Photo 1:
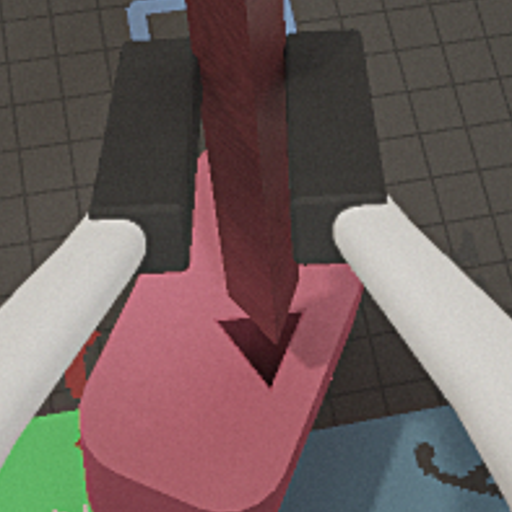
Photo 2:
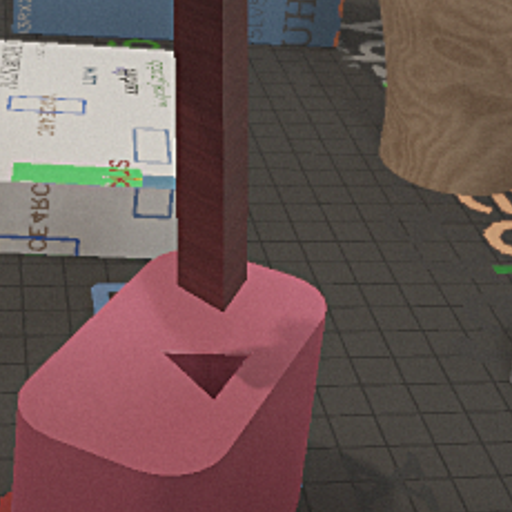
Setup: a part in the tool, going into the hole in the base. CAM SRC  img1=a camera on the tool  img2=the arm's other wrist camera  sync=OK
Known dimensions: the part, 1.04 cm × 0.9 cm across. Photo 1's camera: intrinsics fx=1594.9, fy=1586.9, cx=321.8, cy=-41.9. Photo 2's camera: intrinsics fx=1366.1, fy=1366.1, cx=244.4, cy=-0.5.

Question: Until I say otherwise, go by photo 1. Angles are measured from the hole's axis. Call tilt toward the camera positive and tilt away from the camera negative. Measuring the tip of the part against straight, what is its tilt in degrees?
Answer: +2°
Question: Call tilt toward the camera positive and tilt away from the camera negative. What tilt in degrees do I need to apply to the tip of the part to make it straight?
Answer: -2°
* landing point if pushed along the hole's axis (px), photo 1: x=262, y=337
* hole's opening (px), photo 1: x=263, y=339
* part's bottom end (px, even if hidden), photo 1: x=268, y=308
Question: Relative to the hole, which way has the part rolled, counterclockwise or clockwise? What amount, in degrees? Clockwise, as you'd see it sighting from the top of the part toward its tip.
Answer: counterclockwise, 4 degrees
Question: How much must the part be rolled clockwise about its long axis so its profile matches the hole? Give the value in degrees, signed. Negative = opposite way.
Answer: 4
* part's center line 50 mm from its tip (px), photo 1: x=251, y=131
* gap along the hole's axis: 11.7 mm
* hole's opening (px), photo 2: x=209, y=366
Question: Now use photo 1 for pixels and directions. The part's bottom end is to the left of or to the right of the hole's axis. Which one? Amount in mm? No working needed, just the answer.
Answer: left, 0.2 mm
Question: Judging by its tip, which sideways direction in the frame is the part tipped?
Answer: Right
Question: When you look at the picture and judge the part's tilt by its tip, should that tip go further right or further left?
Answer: The tip should go further left.
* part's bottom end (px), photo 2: x=216, y=296
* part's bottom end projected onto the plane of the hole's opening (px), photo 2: x=208, y=365
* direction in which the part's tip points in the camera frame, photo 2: [0.00, 0.96, 0.29]
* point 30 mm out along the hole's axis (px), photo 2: x=230, y=183
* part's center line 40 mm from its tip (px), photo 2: x=214, y=32
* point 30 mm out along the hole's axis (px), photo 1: x=278, y=259
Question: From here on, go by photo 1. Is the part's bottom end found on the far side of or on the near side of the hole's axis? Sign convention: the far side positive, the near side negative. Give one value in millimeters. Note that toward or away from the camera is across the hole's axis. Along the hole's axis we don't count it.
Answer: 0.2
